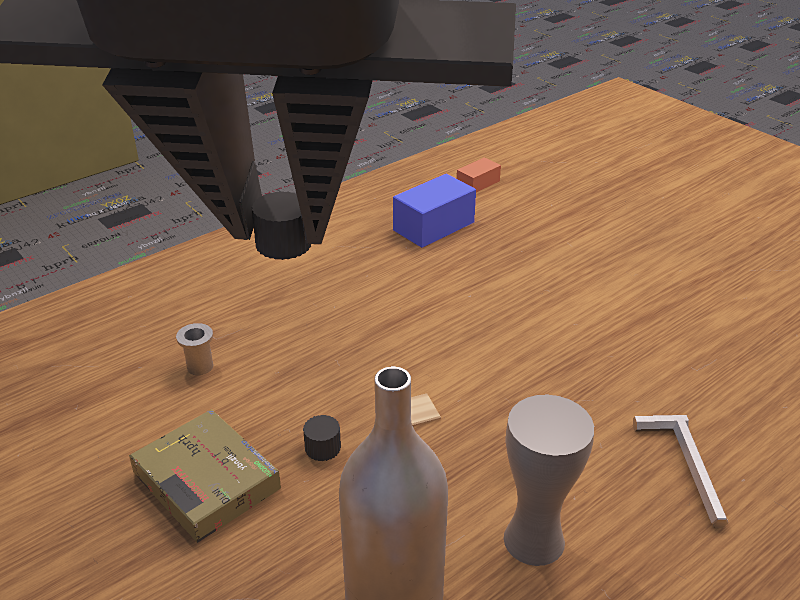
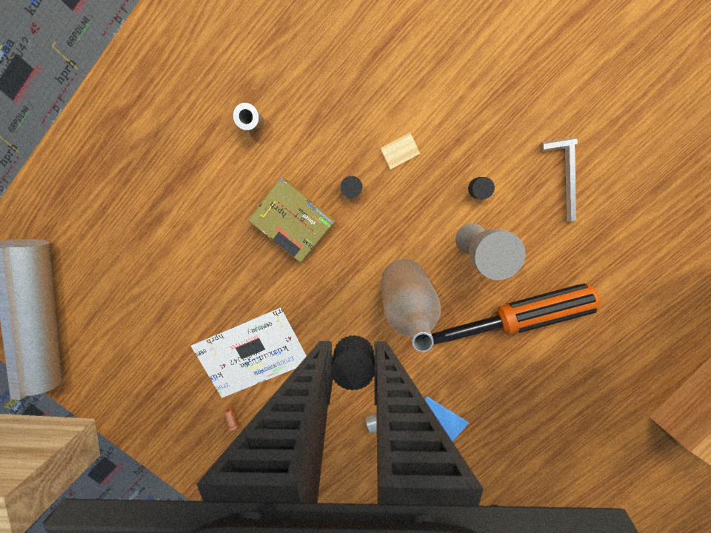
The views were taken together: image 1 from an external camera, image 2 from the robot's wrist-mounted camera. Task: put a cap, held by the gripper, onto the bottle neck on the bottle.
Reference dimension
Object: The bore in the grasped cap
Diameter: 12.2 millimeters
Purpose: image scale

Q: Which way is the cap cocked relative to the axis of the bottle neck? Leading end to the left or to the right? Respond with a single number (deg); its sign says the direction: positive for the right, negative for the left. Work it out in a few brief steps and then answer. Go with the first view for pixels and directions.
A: Leading end at (283, 243)
10 mm back along its center line: (281, 213)
If it were straight, that would be at (280, 213)
The difference has a component of 0.6 px to the right
At about 3.65 px/mm, that's 0.6 / 3.65 = 0.2 mm
Its tail end leans asin(0.2 / 10) = 1° that way, so its leading end points to the left
So: -1
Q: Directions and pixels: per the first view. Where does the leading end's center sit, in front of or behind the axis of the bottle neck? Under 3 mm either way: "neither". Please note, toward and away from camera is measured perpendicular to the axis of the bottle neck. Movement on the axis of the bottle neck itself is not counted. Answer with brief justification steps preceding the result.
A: The first view: leading end at (283, 243), bottle neck at (392, 378)
The second view: leading end at (353, 353), bottle neck at (422, 342)
Let g be the gap along the axis, d the offset away from the first view's camera, and s the offset to the right in the first view
s ≈ -29.3 mm
In the first view it looks 38.1 mm out along the axis: 0.75 g + 0.66 d + 0.05 s = 38.1
In the second view it looks -3.1 mm out along the axis: 0.45 g - 0.88 d + 0.1 s = -3.1
Solving: g = 36.3 mm, d = 18.7 mm
So: behind
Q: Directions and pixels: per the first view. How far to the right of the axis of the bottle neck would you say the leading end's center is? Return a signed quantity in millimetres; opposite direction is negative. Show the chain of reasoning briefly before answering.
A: Leading end at (283, 243), bottle neck at (392, 378)
Gap along the axis ≈ 36.3 mm
Pushed straight on, it lands at (293, 342)
Its miss has a component of 97.7 px to the left
Scale that way ≈ 3.34 px/mm
Offset = 97.7 / 3.34 = 29.3 mm
So: -29.3
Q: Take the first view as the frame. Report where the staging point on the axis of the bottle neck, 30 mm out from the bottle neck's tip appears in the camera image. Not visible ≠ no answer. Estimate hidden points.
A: (392, 295)
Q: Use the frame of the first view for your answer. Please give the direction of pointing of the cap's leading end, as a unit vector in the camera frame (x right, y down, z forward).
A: [-0.02, 0.79, 0.61]
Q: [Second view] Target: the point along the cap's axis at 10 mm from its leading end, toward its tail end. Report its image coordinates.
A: (353, 367)
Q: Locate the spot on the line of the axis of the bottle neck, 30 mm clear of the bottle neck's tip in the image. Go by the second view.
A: (433, 374)
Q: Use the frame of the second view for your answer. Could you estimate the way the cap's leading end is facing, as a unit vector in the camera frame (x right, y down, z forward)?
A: [0.00, -0.24, 0.97]
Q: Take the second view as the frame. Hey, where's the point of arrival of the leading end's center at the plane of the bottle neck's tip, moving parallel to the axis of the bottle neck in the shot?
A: (357, 318)
